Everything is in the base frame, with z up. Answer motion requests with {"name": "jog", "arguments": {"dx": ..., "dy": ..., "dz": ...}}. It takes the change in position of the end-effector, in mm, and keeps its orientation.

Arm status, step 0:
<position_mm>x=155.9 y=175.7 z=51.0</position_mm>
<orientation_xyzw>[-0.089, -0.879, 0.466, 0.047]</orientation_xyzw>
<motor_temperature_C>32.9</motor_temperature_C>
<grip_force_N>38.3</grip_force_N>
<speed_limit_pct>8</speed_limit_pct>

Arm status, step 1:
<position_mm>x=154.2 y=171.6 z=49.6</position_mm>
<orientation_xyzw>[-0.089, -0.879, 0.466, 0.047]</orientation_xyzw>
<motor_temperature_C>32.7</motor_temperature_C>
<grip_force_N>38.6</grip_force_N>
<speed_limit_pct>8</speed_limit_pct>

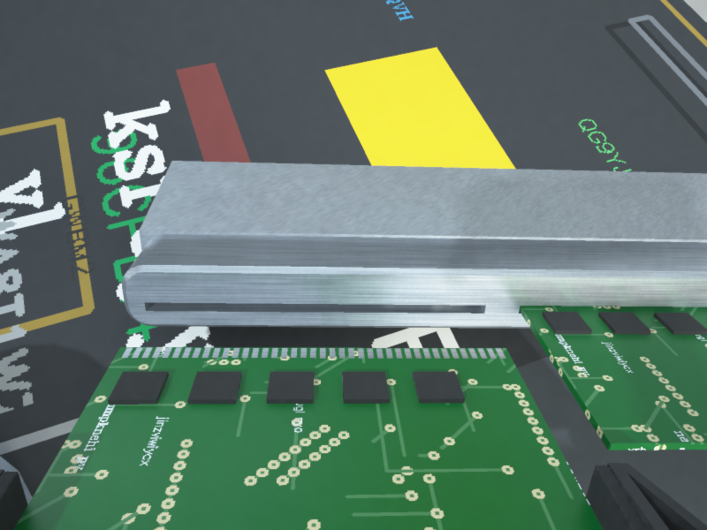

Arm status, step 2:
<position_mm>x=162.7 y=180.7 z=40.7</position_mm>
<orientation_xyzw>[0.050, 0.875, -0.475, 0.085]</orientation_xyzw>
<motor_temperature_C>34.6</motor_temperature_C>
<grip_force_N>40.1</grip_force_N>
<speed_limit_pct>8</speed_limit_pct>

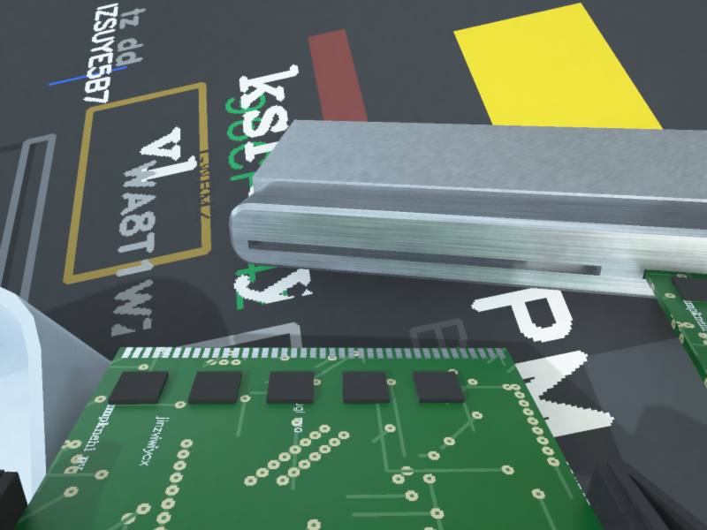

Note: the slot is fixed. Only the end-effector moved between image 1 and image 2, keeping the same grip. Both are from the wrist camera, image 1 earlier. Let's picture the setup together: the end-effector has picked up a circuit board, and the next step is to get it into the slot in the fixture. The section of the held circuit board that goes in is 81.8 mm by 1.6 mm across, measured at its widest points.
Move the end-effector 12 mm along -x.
{"name": "jog", "arguments": {"dx": -12.0, "dy": 0.0, "dz": 0.0}}
